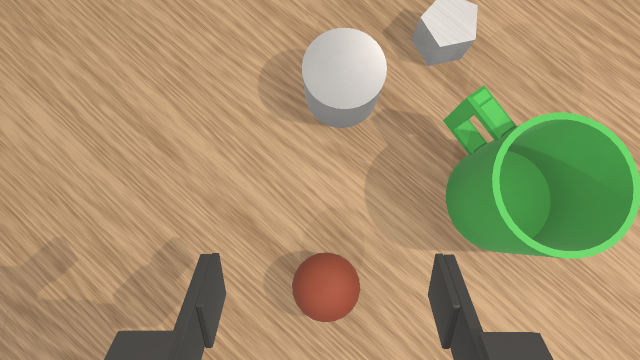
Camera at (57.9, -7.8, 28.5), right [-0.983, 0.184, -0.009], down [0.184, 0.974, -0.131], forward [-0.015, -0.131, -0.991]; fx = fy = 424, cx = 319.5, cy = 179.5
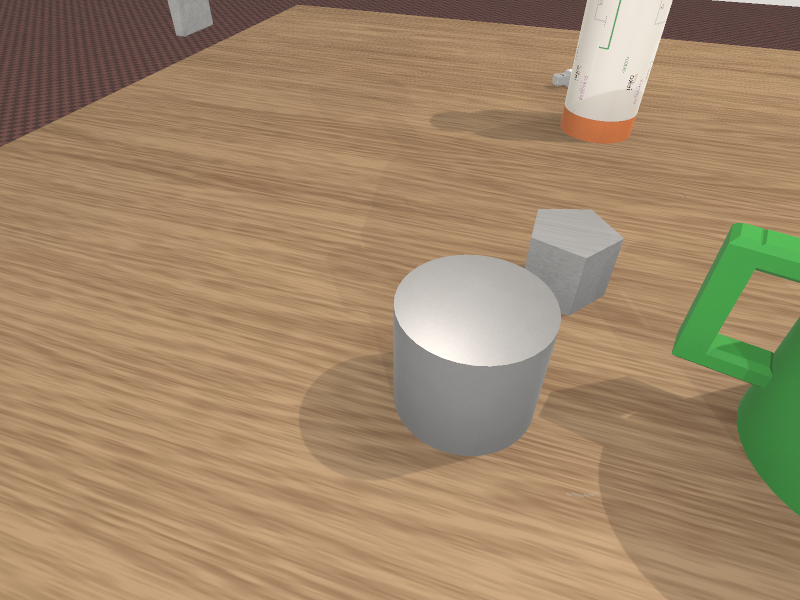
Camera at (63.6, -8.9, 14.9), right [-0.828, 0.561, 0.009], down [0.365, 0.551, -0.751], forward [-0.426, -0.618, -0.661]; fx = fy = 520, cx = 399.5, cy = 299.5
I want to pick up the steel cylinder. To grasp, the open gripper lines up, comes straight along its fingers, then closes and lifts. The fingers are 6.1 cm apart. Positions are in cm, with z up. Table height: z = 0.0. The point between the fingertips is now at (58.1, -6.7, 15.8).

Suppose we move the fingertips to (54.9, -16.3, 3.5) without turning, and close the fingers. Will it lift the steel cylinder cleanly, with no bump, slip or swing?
Yes

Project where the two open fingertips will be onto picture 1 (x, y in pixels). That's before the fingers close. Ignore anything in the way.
(297, 89) and (397, 89)

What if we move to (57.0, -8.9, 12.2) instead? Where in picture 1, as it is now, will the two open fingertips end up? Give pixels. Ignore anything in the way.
(263, 202) and (422, 202)

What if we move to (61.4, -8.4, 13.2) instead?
(141, 238) and (311, 238)
